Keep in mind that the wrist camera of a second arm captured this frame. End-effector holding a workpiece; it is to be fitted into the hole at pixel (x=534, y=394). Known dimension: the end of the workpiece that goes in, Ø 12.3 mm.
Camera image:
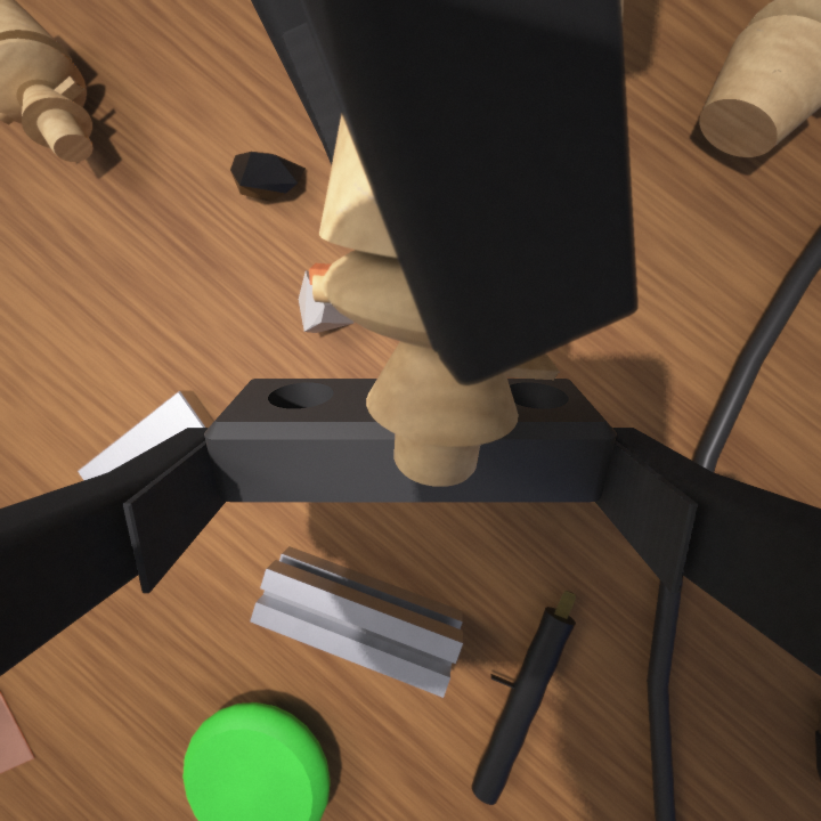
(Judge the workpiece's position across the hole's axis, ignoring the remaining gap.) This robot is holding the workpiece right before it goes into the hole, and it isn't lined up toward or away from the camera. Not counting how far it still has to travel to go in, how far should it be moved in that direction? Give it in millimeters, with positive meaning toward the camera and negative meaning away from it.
-30 mm

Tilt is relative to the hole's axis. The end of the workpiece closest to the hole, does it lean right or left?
It leans left.

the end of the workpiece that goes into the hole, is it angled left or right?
left

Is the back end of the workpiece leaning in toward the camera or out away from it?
toward

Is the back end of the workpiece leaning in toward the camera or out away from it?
toward

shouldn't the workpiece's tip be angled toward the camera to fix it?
yes

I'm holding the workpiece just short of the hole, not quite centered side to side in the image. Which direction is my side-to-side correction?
Rightward.

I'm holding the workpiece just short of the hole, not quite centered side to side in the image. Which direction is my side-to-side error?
Leftward.

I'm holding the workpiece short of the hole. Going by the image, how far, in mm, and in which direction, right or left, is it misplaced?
16 mm, left
